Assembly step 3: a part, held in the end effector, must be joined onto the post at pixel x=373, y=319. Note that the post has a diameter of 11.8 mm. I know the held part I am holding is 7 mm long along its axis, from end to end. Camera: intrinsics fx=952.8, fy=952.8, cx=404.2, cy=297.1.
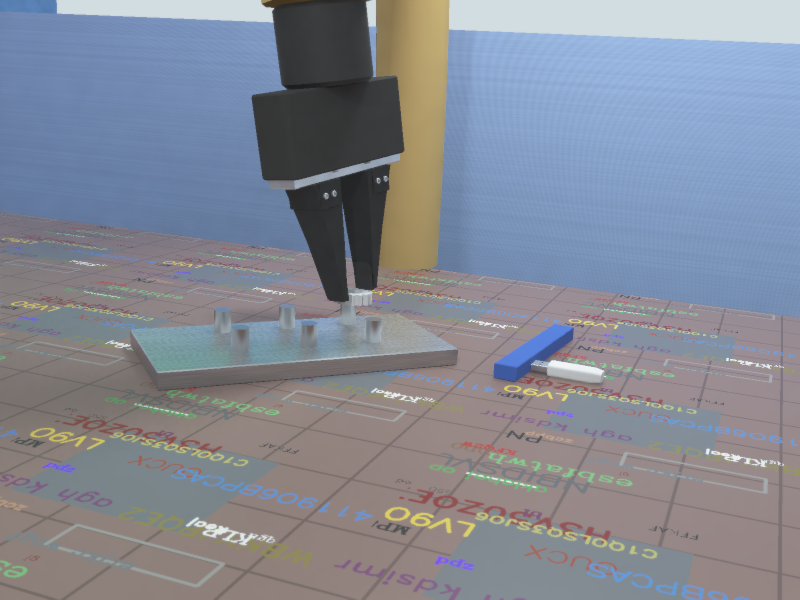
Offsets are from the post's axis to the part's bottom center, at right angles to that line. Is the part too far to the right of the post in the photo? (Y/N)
N

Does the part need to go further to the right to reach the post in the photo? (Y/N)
Y

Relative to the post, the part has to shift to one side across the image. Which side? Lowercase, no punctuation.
right

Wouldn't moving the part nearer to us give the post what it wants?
No

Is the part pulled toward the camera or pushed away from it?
pulled
